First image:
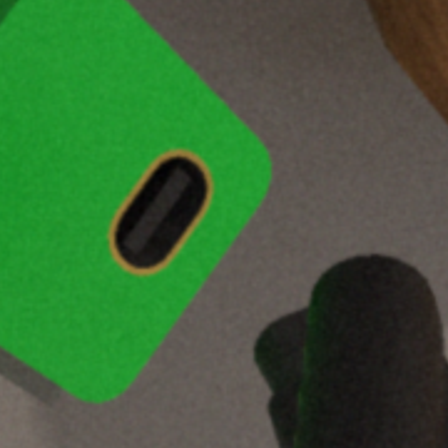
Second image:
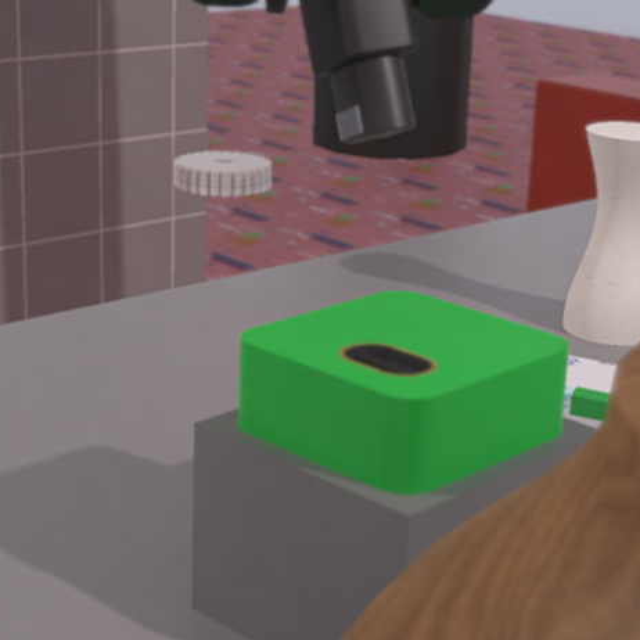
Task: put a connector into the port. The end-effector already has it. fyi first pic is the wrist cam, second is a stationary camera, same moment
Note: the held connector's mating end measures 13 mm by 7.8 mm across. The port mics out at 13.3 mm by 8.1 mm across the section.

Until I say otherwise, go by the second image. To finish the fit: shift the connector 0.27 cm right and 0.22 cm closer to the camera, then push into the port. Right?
Not yet. Swing the connector's back end 14° right and 15° closer to the camera, pivoting on its tip. Turn it 26° counterclockwise, as seen from its back end. Then make that move, and guide it straight in.
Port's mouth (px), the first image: [161, 213]
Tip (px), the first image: [316, 334]
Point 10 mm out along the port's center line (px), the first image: [213, 240]
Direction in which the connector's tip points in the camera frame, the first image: [-0.41, -0.67, 0.62]
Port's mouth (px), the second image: [387, 359]
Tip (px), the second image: [379, 135]
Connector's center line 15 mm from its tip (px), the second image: [357, 23]
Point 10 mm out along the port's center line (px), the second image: [391, 290]
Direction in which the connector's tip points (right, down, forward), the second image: [0.19, 0.98, 0.06]
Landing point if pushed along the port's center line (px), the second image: [368, 353]
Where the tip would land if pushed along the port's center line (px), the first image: [143, 239]
